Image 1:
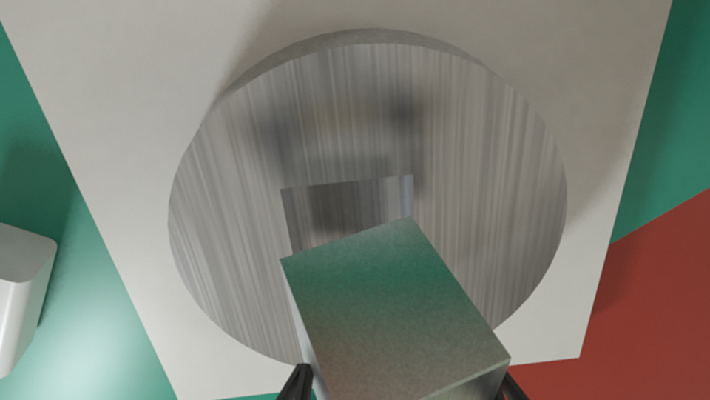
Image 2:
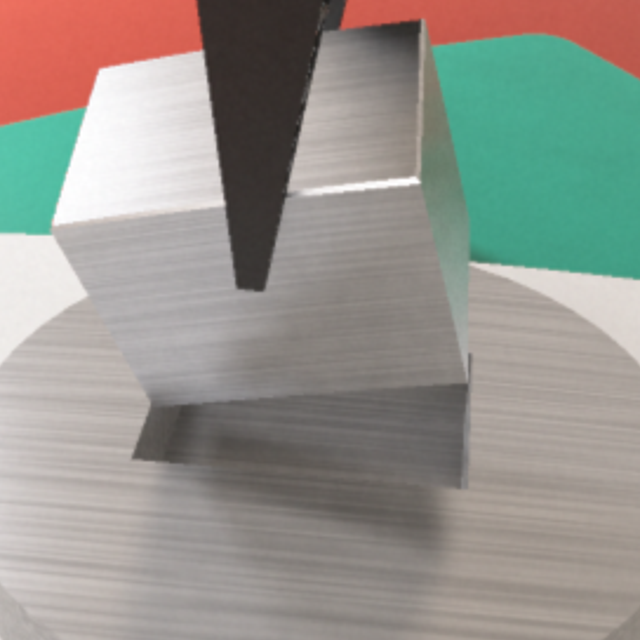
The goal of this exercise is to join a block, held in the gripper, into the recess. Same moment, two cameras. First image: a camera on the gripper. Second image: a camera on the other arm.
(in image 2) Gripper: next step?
Swing the block's tail end 14° right and 17° to the far side, pivoting on its leading end. Move the block 2.5 mm to the near side. Then guide it straight in.
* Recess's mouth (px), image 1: (354, 255)
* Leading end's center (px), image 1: (350, 293)
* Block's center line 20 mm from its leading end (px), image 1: (377, 348)
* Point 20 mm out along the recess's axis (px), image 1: (359, 296)
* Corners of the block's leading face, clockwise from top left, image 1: (280, 258), (408, 215), (400, 318), (304, 357)
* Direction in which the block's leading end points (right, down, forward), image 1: [-0.38, -0.63, 0.67]
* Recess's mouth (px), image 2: (311, 402)
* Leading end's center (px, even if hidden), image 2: (315, 310)
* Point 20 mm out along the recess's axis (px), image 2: (313, 311)
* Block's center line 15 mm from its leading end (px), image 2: (294, 254)
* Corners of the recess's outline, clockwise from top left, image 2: (178, 329), (472, 353), (467, 489), (130, 459)
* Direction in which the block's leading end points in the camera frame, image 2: [0.26, 0.48, 0.84]
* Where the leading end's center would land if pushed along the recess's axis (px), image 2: (313, 394)
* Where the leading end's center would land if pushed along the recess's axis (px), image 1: (347, 256)
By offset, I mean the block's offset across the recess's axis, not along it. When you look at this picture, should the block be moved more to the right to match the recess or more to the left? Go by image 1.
right
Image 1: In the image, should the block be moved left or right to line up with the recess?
Right
